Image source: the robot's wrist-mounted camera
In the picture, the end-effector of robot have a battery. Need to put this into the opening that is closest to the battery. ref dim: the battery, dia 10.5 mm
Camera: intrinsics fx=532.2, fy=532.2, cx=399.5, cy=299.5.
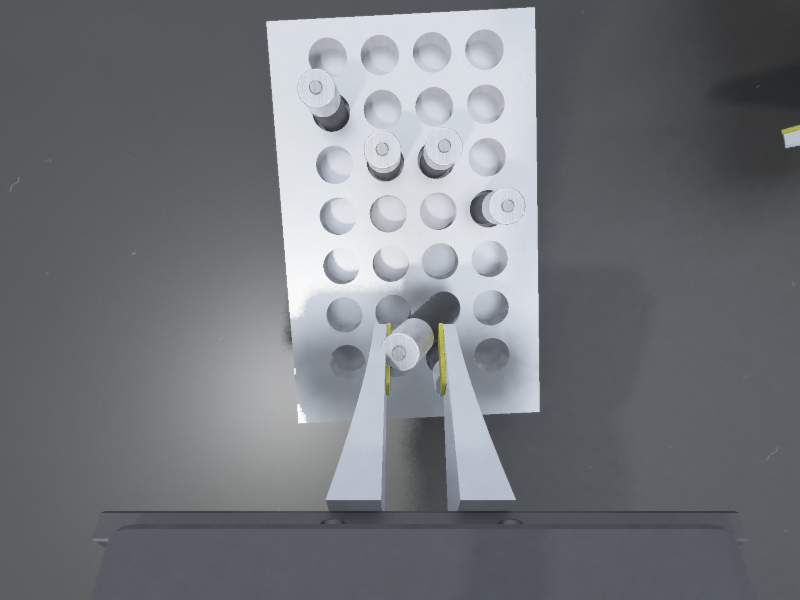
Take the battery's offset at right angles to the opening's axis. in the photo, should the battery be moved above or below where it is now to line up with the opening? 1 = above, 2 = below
2
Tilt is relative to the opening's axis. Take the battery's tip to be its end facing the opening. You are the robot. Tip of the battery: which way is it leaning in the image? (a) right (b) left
a
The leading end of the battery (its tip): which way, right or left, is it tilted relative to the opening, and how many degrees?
Right, 20°
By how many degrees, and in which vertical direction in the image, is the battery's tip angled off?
7° up
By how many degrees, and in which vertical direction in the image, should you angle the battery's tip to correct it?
7° down
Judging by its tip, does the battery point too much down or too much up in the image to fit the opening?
up
